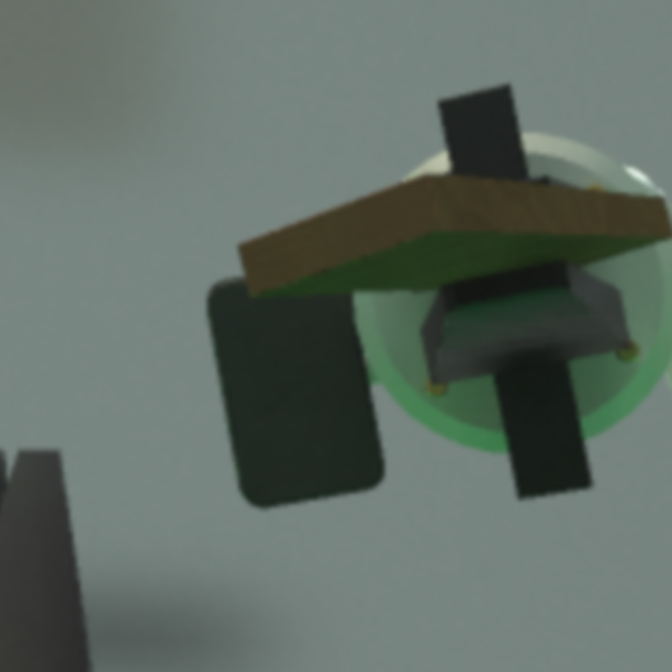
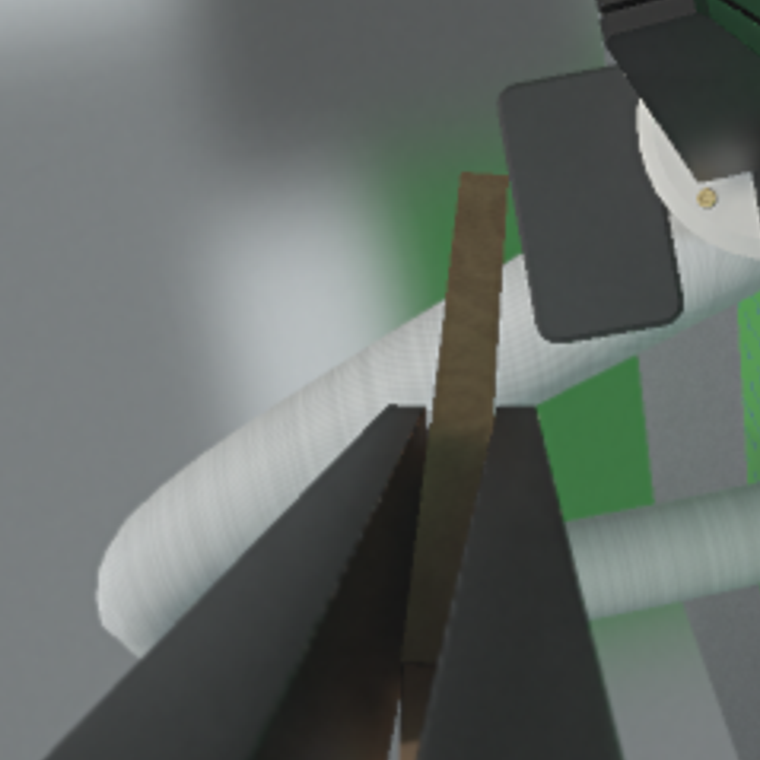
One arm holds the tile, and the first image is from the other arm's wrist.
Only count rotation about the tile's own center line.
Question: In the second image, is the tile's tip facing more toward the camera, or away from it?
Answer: Away
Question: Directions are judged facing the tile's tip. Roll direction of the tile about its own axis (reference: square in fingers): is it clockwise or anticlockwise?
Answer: Anticlockwise
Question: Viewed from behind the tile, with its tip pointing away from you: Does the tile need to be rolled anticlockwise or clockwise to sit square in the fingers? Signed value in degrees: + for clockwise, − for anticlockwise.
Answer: -5
